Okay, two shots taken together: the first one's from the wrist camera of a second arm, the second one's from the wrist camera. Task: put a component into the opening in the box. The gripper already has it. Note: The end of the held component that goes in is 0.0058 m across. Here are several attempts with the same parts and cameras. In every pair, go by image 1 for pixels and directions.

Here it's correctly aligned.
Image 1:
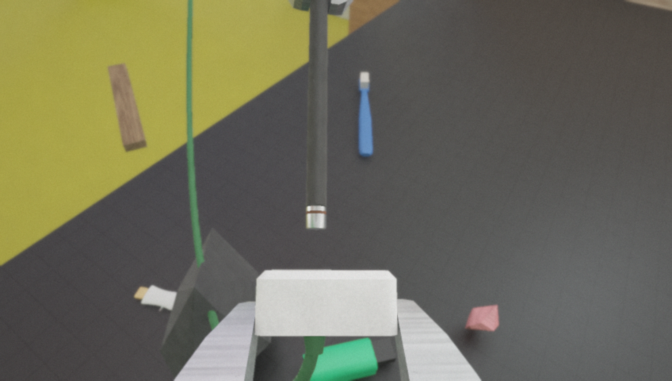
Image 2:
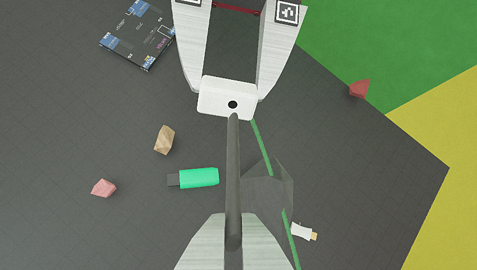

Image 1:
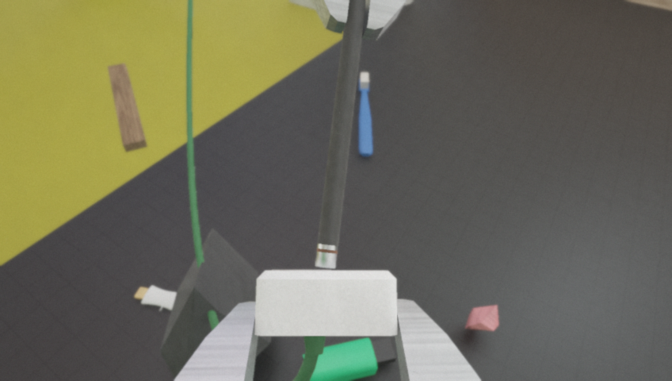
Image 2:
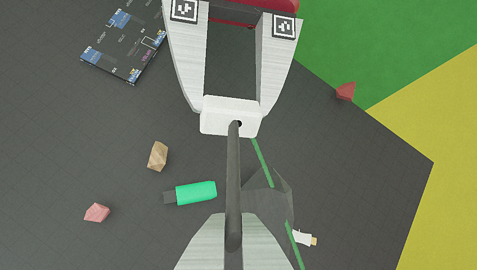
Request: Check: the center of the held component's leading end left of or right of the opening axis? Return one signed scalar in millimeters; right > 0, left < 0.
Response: 2.7
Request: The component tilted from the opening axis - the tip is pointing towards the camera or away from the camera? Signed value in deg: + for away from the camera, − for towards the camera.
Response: 4
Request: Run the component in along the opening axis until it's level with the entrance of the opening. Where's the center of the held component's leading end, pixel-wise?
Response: (325, 270)
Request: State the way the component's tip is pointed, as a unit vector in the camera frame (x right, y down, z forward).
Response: [-0.12, 0.98, -0.14]
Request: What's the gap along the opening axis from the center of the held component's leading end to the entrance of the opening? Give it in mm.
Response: 1.0 mm

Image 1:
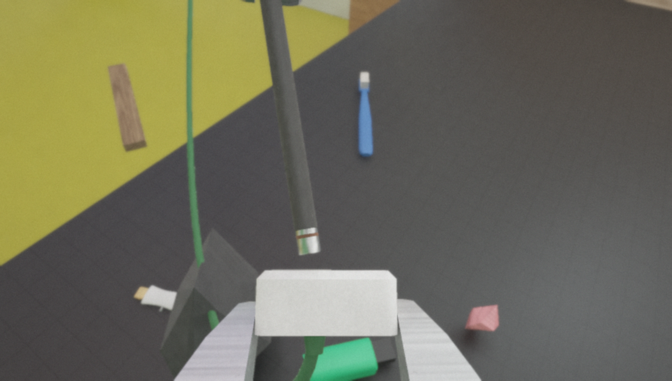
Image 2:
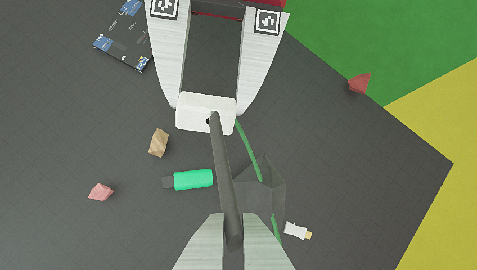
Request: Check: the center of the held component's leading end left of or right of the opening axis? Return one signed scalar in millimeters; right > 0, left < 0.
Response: -1.6
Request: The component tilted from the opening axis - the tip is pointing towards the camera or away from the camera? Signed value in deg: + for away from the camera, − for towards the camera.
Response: 4
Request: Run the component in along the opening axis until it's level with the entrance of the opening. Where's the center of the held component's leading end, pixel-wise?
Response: (309, 271)
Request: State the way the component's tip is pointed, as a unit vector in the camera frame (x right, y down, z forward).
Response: [0.16, 0.98, -0.12]
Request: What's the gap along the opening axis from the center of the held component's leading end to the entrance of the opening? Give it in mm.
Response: 4.6 mm

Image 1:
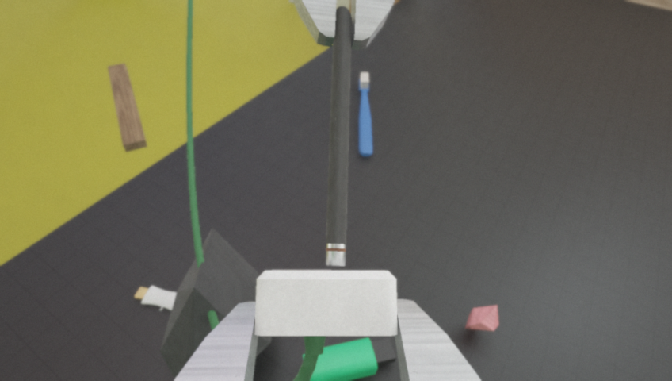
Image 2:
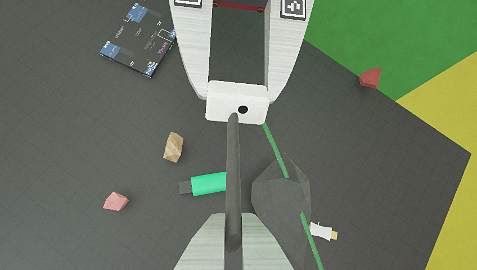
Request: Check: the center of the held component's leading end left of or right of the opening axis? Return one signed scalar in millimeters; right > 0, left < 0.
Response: 5.8
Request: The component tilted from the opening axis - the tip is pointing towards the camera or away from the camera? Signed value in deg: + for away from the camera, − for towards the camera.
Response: 0
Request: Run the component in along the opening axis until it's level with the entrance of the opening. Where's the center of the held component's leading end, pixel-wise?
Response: (335, 270)
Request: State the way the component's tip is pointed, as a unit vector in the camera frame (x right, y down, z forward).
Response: [-0.03, 0.98, -0.19]
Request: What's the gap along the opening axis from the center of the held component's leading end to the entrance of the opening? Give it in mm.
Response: 1.5 mm
